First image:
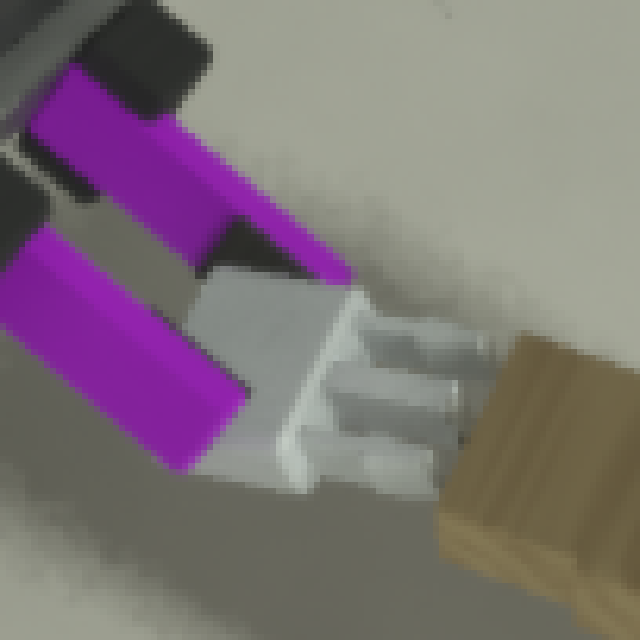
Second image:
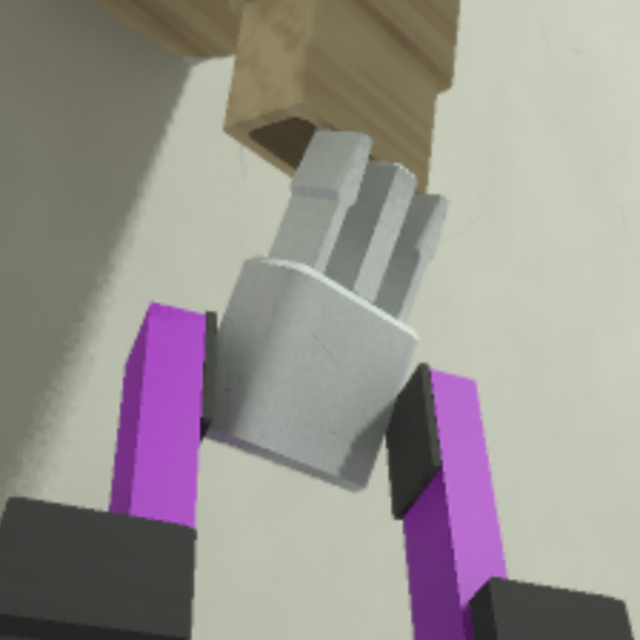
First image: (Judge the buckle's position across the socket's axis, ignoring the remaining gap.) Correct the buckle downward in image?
Yes

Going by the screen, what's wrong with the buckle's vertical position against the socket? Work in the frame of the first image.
It's high

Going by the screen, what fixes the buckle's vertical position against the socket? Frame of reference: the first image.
Bring it lower

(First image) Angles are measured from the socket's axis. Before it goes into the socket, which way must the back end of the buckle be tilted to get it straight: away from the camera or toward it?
The back end must be tilted 16° toward the camera.

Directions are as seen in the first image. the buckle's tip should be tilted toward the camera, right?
no

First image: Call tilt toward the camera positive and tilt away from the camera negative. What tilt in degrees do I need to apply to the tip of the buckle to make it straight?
-16°

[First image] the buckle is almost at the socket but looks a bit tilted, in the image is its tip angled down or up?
its tip is angled up.

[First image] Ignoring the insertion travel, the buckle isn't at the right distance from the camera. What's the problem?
It's too close to the camera.

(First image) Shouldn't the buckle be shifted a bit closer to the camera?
No

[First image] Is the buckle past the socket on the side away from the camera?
No
